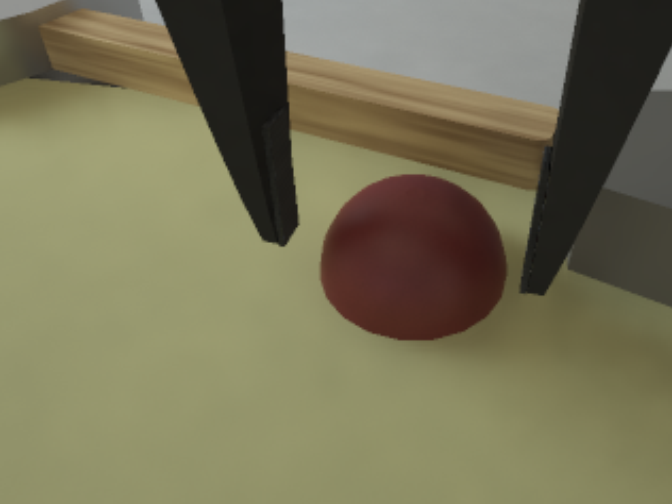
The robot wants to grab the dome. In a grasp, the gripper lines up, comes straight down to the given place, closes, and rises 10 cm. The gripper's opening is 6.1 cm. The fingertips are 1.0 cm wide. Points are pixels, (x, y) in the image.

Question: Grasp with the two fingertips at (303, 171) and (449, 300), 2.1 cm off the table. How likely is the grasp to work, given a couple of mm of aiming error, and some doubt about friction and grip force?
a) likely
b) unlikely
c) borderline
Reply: b
